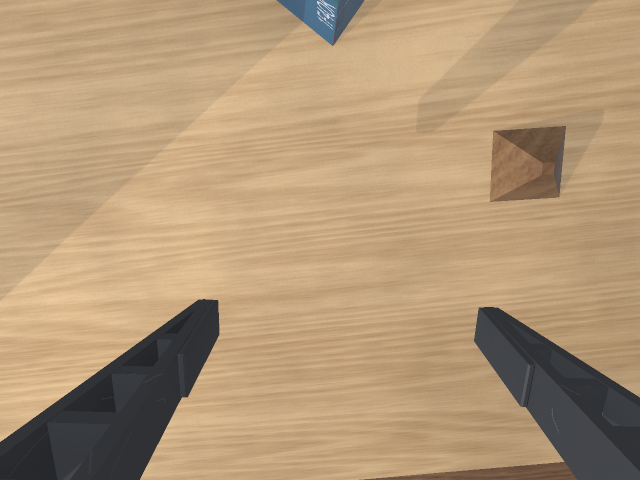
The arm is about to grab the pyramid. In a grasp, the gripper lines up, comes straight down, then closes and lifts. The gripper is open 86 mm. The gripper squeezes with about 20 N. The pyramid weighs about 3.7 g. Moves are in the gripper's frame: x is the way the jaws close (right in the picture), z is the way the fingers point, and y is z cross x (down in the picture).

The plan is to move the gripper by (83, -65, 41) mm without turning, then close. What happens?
The fingers miss it, and close on air.

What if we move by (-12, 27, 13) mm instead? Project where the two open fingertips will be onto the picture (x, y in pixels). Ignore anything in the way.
(198, 364) and (422, 370)

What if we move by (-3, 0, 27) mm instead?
(229, 286) and (444, 292)
